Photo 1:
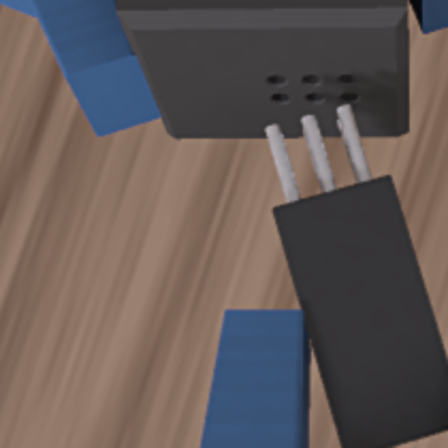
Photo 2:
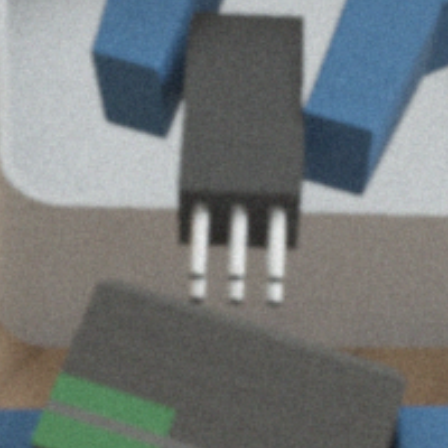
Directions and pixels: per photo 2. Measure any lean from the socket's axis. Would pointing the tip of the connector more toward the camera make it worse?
Yes
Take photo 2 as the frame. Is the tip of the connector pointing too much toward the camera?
Yes
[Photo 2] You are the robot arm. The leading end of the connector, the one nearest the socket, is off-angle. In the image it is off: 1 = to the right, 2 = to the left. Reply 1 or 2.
1
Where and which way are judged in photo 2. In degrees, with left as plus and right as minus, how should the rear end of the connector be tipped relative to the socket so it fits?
-14.5°
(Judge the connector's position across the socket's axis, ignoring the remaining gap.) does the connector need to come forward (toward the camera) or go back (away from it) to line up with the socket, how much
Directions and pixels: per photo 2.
back, 3.5 mm
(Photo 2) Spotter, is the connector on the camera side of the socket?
Yes
